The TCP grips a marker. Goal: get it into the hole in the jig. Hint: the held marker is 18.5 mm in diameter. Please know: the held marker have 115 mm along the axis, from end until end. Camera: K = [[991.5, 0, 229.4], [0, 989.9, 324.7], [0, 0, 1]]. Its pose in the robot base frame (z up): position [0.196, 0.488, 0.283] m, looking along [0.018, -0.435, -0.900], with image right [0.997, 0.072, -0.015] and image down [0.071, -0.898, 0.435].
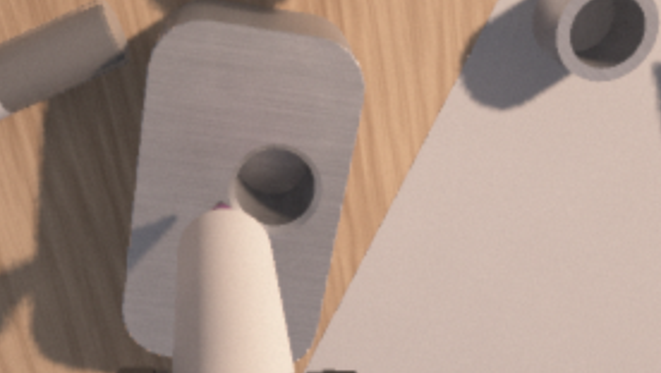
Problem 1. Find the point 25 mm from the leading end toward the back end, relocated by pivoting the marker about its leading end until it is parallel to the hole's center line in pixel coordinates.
(218, 245)
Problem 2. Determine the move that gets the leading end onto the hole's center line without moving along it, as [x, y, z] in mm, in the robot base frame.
[12.5, 0.5, 0.0]
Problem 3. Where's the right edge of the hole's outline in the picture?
(315, 189)
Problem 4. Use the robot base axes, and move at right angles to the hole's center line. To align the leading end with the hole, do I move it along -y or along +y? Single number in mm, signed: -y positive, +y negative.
0
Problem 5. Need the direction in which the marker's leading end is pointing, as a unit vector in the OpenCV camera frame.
[-0.03, -0.43, 0.90]
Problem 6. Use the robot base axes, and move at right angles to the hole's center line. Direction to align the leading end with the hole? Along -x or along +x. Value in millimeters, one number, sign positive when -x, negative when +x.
-12
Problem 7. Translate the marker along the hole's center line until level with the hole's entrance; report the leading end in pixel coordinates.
(222, 187)
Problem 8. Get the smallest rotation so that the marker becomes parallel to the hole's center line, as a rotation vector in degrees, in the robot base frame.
[0, -3, 0]
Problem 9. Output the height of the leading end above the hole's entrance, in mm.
13
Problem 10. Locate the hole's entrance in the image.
(275, 189)
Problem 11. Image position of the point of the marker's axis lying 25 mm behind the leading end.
(223, 245)
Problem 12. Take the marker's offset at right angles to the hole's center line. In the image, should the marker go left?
No
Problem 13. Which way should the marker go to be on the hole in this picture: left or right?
right
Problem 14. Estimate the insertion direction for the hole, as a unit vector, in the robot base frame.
[0.00, 0.00, -1.00]
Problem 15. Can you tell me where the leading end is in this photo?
(221, 205)
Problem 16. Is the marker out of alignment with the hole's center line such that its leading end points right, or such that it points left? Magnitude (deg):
3° left
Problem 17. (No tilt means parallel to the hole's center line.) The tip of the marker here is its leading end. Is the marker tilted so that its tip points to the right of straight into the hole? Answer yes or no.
no
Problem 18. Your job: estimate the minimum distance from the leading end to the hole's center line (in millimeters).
12
